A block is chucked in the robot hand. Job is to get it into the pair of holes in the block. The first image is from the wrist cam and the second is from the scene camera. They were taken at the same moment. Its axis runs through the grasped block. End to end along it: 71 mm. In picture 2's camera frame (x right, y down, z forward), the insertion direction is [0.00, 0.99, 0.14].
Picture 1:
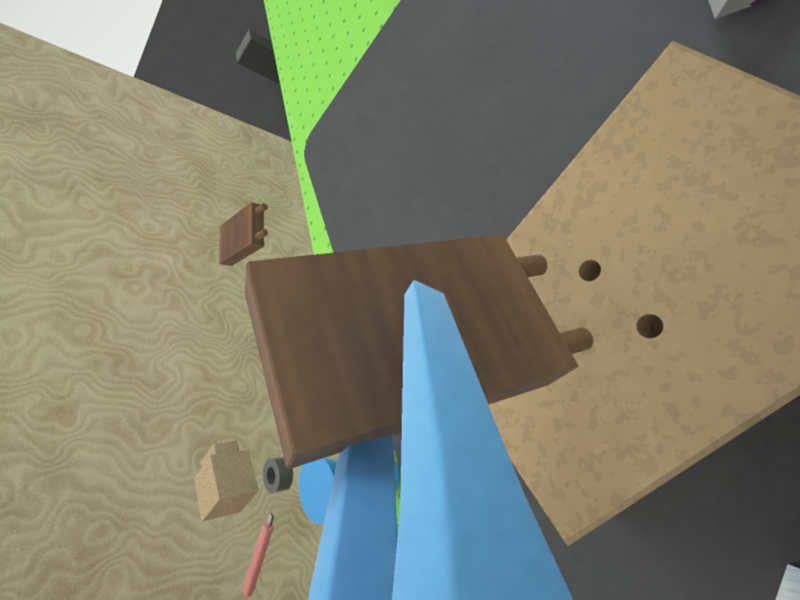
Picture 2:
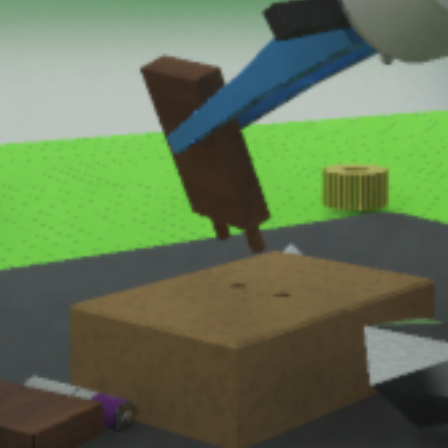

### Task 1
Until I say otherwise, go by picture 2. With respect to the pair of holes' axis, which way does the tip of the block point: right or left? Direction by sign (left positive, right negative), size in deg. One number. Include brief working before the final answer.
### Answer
Tip at (241, 243)
50 mm back along its center line: (197, 120)
If it were straight, that would be at (240, 104)
The difference has a component of 42.4 px left
At about 2.88 px/mm, that's 42.4 / 2.88 = 14.7 mm
Its back end leans asin(14.7 / 50) = 17° that way, so its tip points right
Answer: -17
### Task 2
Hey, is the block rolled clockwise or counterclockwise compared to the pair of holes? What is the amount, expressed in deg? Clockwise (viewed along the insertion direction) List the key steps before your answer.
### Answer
Across its tip, its midline runs from (235, 246) to (246, 239)
Matched to the pair of holes, that would run from (237, 247) to (245, 239)
So it's rolled about 14° clockwise
Answer: 14 degrees clockwise
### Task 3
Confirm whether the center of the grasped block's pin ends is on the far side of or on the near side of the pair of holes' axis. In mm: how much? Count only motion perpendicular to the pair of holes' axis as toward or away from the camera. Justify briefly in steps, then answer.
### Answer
Picture 2: tip at (241, 243), pair of holes at (259, 290)
Picture 1: tip at (562, 299), pair of holes at (618, 296)
Let g be the gap along the axis, d the offset away from picture 2's camera, and s the offset to the right in picture 2
s ≈ -6.5 mm
In picture 2 it looks 16.8 mm out along the axis: 0.97 g + 0.25 d = 16.8
In picture 1 it looks 4.7 mm across the axis (down is positive): -0.96 d - 0.27 s = 4.7
Solving: g = 18.1 mm, d = -3.1 mm
Answer: 3.1 mm to the near side
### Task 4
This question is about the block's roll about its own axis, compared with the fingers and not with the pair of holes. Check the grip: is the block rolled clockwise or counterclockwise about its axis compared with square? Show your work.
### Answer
Across its tip, its midline runs from (235, 246) to (246, 239)
Square in the fingers, that would run from (237, 247) to (245, 239)
So it's rolled about 18° clockwise
Answer: Clockwise
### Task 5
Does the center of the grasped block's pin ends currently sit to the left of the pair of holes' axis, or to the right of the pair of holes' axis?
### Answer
Left
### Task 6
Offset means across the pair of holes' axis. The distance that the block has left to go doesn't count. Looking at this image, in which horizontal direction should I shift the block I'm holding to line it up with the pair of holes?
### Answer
To the right.
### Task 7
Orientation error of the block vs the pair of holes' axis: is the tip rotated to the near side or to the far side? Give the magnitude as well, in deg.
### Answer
16 degrees to the far side
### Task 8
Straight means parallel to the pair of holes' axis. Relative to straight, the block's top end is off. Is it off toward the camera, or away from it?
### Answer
toward
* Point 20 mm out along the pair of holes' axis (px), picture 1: (587, 287)
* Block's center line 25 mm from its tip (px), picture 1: (479, 317)
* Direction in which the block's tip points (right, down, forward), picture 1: [0.89, -0.15, 0.44]
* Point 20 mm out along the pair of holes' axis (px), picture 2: (259, 236)
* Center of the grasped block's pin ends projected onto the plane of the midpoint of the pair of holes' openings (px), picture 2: (241, 292)
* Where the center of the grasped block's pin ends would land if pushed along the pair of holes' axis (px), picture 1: (592, 306)
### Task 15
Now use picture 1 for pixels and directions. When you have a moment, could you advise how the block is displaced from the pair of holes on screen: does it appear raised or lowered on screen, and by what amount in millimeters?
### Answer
Lowered, 4.4 mm
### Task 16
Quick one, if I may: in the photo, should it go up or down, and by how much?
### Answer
Up, 4.4 mm
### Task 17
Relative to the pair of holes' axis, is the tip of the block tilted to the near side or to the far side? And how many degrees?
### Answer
14 degrees to the near side
